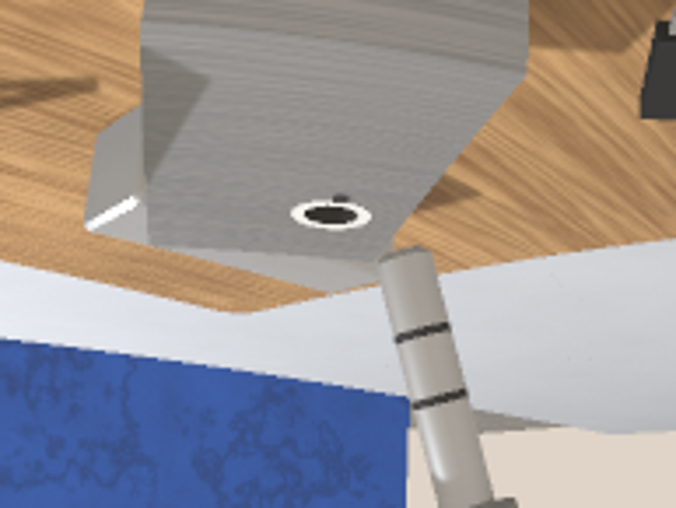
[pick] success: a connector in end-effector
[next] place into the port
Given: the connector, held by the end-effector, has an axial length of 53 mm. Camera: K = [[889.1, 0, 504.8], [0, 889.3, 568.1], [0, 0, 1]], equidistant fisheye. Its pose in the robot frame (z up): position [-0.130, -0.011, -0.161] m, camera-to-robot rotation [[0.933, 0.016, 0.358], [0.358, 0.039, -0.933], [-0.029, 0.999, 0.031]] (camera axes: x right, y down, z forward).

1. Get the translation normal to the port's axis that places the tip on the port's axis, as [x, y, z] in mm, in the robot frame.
[-6.0, -13.9, 0.0]
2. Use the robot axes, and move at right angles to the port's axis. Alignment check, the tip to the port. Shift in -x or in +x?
-x
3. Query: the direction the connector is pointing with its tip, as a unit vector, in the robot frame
[-0.32, 0.08, -0.94]
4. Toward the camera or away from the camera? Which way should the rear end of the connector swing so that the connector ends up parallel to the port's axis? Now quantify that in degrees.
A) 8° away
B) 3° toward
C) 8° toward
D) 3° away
C
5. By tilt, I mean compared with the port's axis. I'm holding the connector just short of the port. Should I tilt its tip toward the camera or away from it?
Away from the camera.
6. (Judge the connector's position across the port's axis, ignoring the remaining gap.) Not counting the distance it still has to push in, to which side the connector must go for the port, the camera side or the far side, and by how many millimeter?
To the far side, 12.5 mm.
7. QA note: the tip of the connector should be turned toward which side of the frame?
Right
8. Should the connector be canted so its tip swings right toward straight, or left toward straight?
Right
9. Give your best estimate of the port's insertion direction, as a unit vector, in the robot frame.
[0.00, 0.00, -1.00]
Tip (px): (401, 251)
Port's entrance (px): (331, 215)
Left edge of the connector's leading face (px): (381, 256)
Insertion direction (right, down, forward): [0.03, -1.00, -0.03]
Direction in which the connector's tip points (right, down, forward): [-0.24, -0.95, -0.22]
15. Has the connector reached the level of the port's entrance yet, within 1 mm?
No
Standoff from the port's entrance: 8.7 mm
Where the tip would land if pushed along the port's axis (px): (405, 180)
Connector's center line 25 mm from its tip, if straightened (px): (391, 476)
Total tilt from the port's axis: 19°
